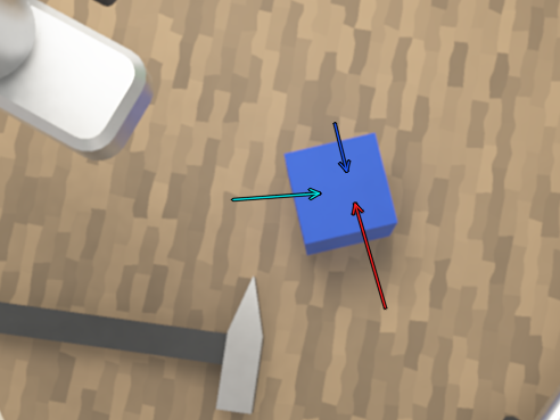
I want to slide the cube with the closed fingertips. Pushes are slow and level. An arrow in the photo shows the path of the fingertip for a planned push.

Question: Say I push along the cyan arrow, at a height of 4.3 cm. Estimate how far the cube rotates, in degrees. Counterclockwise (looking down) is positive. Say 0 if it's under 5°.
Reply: 0
